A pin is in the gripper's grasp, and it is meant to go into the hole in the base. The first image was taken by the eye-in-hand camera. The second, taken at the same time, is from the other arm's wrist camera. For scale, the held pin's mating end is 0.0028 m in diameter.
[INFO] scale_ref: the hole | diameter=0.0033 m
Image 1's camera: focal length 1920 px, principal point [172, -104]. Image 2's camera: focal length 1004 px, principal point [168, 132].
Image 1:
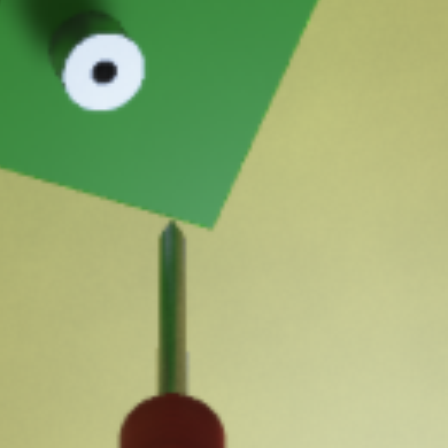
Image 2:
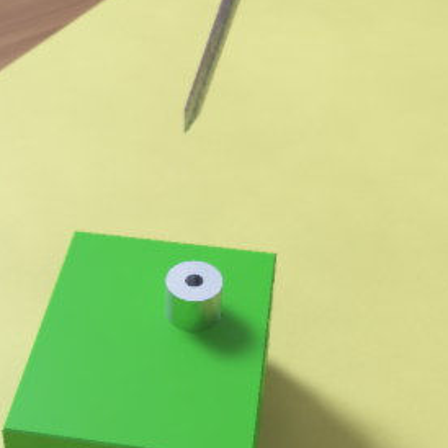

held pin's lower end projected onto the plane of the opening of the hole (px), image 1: [107, 119]
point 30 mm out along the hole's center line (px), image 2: [197, 142]
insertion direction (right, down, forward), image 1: [-0.29, -0.29, 0.91]
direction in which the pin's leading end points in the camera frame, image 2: [-0.28, 0.82, 0.50]
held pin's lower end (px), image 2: [184, 132]
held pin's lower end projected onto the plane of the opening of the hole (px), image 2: [182, 257]
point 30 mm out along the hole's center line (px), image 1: [176, 178]
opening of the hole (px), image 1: [104, 72]
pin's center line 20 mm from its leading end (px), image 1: [172, 316]
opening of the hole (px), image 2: [194, 280]
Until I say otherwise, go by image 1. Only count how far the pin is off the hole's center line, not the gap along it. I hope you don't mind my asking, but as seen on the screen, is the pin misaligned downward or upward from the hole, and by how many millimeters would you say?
Downward, 6.3 mm
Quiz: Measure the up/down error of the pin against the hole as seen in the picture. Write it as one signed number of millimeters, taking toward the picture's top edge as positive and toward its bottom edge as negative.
-6.3 mm
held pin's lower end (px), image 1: [172, 221]
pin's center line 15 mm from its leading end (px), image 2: [212, 54]
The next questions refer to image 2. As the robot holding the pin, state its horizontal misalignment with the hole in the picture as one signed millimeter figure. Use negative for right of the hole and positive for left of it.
+2.1 mm
